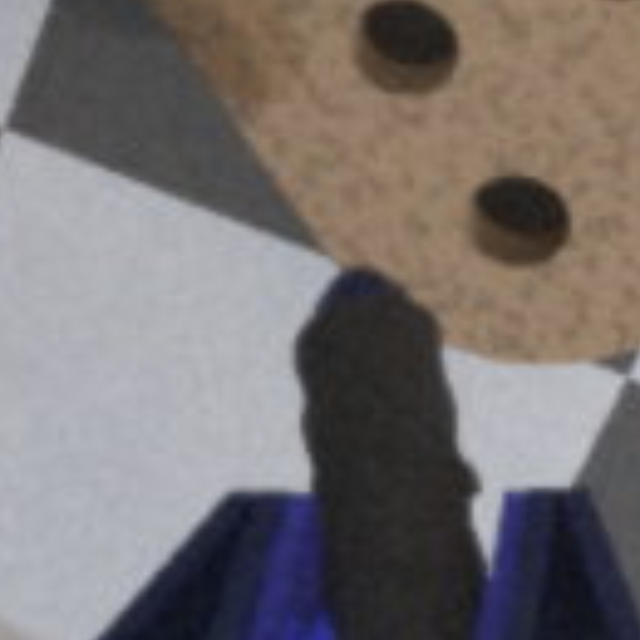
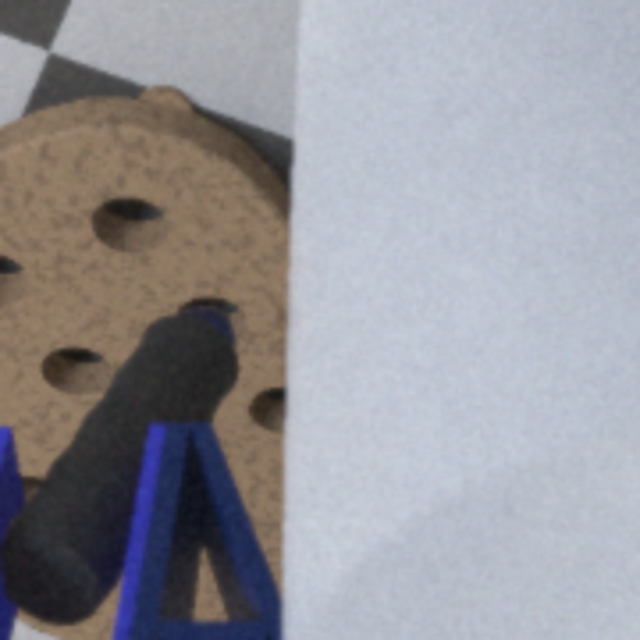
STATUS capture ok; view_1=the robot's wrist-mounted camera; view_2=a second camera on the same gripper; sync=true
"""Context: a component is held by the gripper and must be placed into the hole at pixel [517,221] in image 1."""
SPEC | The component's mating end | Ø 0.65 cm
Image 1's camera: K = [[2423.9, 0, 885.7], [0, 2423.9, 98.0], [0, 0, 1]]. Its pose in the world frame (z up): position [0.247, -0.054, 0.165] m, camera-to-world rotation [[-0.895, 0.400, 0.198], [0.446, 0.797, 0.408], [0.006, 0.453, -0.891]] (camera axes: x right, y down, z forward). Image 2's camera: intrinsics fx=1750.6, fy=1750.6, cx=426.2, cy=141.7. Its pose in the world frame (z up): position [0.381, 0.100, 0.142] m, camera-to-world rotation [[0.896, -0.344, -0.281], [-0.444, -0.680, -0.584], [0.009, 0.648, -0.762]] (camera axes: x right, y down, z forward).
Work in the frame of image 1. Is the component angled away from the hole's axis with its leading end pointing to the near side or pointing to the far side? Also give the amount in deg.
6 degrees to the near side
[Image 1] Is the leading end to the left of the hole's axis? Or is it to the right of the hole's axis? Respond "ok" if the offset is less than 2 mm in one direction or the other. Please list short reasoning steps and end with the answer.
Leading end at x=359, y=290, hole at x=517, y=221
Gap along the axis ≈ 11.5 mm
Pushed straight in, it lands at x=390, y=202
Its miss has a component of 127.0 px left
Scale that way ≈ 14.69 px/mm
Offset = 127.0 / 14.69 = 8.6 mm
Answer: left
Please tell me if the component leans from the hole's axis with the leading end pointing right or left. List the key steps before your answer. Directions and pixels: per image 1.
Leading end at x=359, y=290
20 mm back along its center line: x=394, y=516
If it were straight, that would be at x=293, y=473
The difference has a component of 109.3 px right
At about 17.57 px/mm, that's 109.3 / 17.57 = 6.2 mm
Its tail end leans asin(6.2 / 20) = 18° that way, so its leading end points left
Answer: left
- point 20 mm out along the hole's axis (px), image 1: x=475, y=383
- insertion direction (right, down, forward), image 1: [-0.01, -0.45, 0.89]
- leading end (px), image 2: x=211, y=324
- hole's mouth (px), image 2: x=130, y=225
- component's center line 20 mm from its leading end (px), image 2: x=124, y=460
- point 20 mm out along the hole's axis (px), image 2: x=102, y=383
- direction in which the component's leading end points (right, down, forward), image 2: [0.25, -0.47, 0.85]
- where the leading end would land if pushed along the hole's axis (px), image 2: x=221, y=237
